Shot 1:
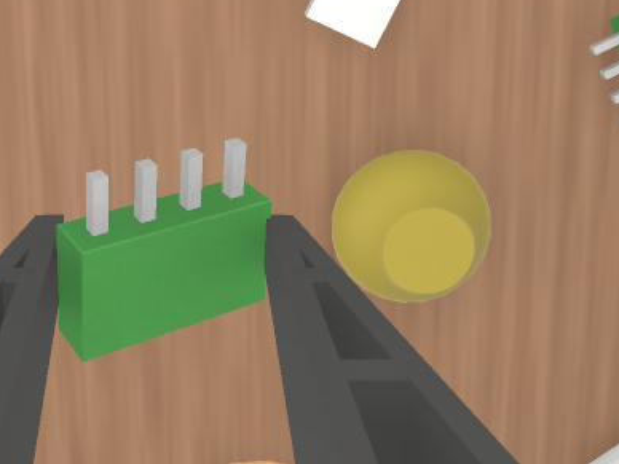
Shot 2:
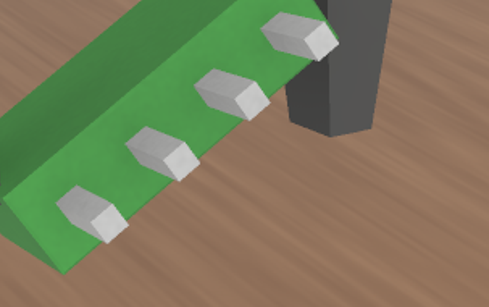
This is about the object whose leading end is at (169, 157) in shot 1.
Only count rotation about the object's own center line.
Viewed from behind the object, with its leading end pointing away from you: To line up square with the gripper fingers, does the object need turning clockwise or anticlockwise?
Anticlockwise

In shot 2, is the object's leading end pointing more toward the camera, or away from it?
Toward

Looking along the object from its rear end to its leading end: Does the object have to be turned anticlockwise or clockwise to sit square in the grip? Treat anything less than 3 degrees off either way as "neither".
Anticlockwise

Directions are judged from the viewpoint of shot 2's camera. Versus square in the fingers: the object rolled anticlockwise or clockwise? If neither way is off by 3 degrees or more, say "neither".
Anticlockwise
